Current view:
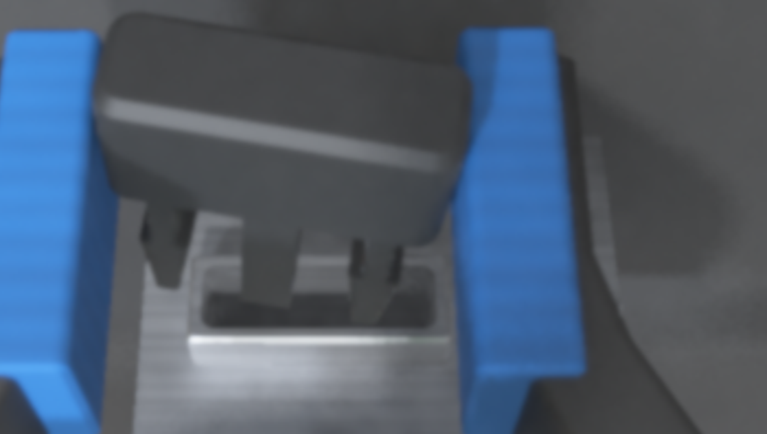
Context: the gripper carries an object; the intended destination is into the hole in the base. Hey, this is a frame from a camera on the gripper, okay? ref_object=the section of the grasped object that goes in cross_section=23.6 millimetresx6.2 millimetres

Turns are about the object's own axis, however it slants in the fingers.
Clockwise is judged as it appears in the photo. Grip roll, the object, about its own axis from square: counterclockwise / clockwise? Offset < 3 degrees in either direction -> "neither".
Clockwise
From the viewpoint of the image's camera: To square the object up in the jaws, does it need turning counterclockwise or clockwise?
Counterclockwise
